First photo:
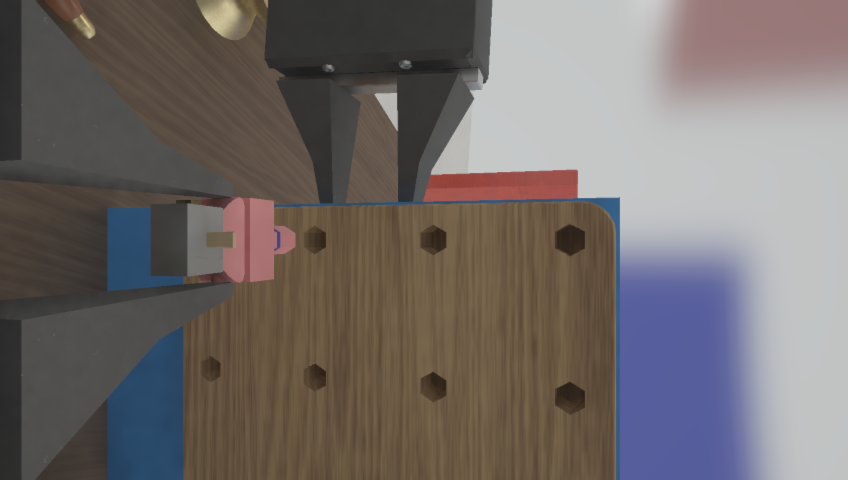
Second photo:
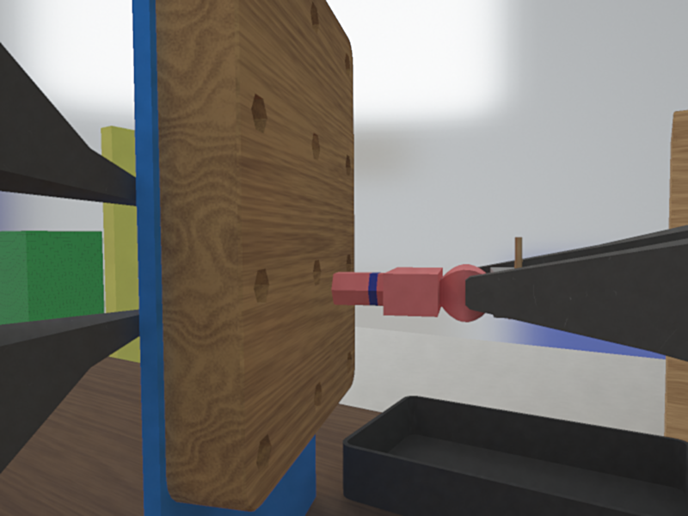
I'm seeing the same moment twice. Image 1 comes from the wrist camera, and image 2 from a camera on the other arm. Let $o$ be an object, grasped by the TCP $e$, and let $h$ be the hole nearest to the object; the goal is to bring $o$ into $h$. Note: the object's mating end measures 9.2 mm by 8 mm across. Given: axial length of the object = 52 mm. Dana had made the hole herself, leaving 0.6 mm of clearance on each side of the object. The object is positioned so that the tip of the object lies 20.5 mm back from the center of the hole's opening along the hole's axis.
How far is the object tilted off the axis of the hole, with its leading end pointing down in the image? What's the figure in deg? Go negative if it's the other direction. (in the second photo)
0
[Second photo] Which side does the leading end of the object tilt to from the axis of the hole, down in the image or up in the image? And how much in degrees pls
0 degrees
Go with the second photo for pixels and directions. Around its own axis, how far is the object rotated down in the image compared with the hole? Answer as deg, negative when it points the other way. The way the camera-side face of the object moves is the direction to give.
0
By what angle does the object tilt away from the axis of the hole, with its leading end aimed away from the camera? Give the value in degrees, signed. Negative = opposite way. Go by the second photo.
0
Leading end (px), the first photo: (285, 240)
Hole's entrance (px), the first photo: (314, 240)
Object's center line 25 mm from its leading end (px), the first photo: (238, 240)
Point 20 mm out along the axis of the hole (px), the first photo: (285, 240)
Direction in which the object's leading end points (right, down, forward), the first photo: [0.28, 0.00, 0.96]
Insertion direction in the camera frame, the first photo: [0.28, 0.00, 0.96]
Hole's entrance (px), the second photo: (261, 286)
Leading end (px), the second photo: (335, 288)
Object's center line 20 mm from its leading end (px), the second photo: (413, 289)
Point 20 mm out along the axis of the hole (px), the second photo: (334, 288)
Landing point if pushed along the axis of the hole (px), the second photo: (261, 286)
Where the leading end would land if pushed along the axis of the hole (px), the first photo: (314, 240)
